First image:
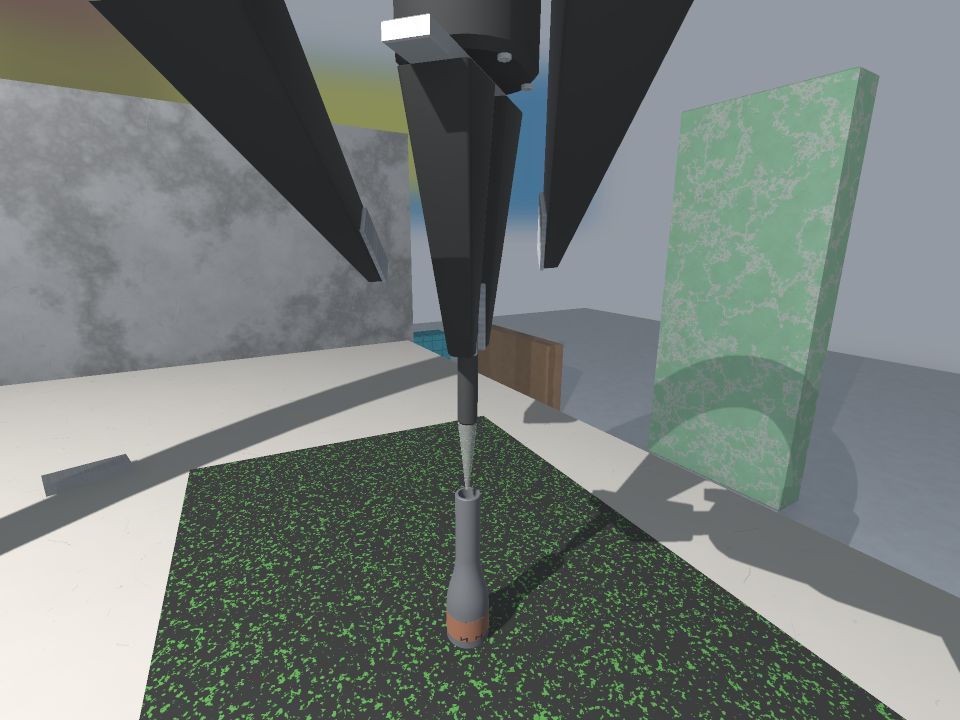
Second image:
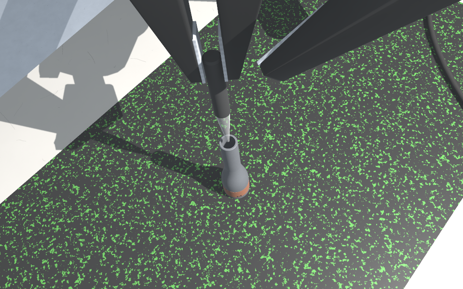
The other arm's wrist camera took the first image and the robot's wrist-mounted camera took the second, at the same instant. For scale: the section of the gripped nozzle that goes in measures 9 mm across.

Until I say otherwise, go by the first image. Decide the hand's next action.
It's lined up and straight, so guide it straight in.
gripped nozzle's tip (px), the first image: [467, 489]
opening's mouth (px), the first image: [467, 493]
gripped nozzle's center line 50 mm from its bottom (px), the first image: [467, 392]
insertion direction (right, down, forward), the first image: [-0.01, 0.97, 0.24]
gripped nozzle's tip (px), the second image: [227, 140]
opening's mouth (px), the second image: [228, 142]
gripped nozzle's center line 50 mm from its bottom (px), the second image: [219, 97]
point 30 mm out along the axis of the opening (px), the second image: [223, 118]
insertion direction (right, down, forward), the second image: [0.08, 0.46, 0.88]
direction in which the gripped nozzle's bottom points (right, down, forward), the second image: [0.08, 0.46, 0.88]
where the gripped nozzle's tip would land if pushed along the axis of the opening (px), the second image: [228, 142]
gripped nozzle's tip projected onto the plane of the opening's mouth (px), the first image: [467, 493]
